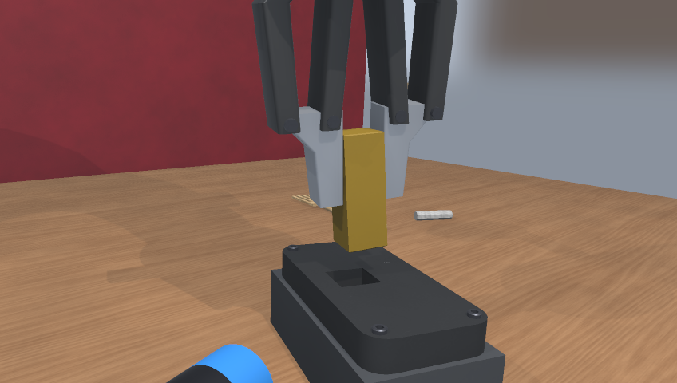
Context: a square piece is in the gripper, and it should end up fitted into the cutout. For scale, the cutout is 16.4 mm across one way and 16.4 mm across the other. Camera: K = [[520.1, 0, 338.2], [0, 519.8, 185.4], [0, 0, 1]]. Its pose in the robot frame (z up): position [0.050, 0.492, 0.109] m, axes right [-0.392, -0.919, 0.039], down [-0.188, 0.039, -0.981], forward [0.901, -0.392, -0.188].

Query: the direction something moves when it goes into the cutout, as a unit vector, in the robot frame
[0.00, 0.00, -1.00]
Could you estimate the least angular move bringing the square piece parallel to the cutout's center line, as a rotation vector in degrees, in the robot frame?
[5, 0, 0]
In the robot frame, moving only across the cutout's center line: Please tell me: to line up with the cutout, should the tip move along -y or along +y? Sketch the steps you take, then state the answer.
Move right ≈ -2.2 mm, along [-0.44, -0.90, 0.00]
Move farther from the camera ≈ -5.9 mm, along [0.90, -0.44, 0.00]
y: -2.2 × -0.9 + -5.9 × -0.44 = 4.6 mm
Answer: +y
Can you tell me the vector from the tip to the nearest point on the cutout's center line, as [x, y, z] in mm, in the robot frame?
[-4.3, 4.6, 0.0]
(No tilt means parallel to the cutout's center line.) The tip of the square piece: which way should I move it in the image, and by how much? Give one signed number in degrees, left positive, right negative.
5°
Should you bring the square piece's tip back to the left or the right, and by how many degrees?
The left, 5°
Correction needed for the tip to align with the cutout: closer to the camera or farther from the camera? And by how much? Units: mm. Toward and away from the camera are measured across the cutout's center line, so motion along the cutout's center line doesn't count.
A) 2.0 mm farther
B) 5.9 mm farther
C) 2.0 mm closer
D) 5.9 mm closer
D
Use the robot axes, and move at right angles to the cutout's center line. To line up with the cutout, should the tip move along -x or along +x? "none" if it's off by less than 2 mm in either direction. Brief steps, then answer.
Move right ≈ -2.2 mm, along [-0.44, -0.90, 0.00]
Move farther from the camera ≈ -5.9 mm, along [0.90, -0.44, 0.00]
x: -2.2 × -0.44 + -5.9 × 0.9 = -4.3 mm
Answer: -x
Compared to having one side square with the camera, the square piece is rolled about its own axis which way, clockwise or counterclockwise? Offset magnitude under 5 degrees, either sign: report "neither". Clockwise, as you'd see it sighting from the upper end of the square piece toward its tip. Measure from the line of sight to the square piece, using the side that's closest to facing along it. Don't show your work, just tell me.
counterclockwise
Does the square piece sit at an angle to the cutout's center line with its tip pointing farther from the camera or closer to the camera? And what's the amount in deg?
2 degrees farther
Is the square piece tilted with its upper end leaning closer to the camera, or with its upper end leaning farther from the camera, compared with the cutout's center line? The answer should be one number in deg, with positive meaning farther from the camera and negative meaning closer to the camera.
-2
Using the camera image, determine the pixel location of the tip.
(359, 243)
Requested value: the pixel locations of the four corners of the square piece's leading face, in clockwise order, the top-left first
(333, 241), (369, 234), (387, 246), (349, 253)
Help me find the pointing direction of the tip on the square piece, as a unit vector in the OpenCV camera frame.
[0.05, 0.97, 0.22]
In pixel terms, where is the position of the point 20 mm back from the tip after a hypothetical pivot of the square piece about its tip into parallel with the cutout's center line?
(362, 193)
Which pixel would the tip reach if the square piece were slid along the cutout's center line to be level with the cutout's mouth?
(358, 272)
